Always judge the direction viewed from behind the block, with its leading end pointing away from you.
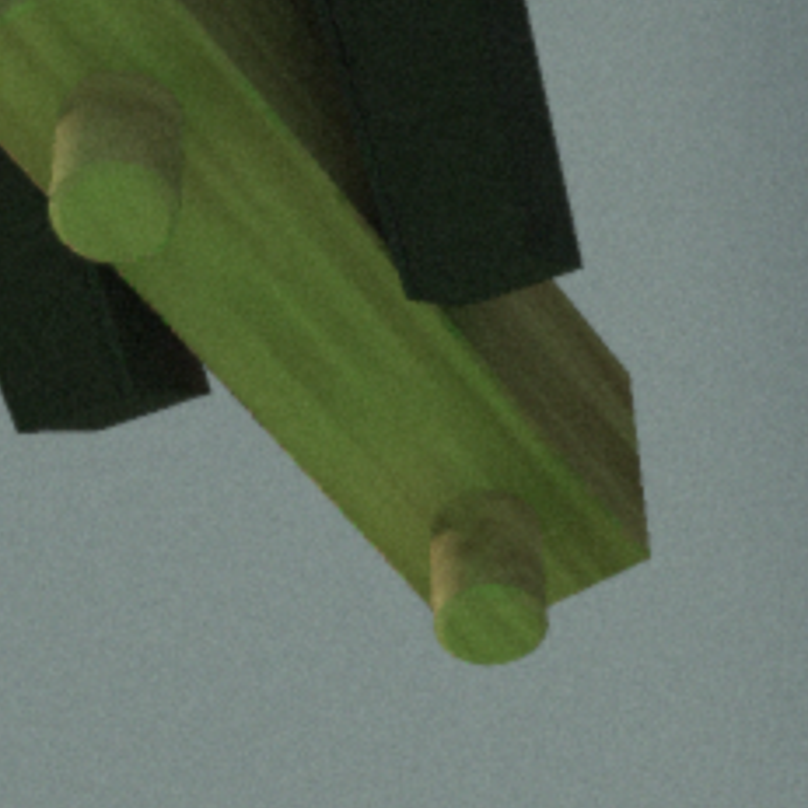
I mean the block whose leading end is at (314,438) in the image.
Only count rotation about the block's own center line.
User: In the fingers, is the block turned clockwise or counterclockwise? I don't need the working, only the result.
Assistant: clockwise

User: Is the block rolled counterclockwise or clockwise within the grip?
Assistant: clockwise
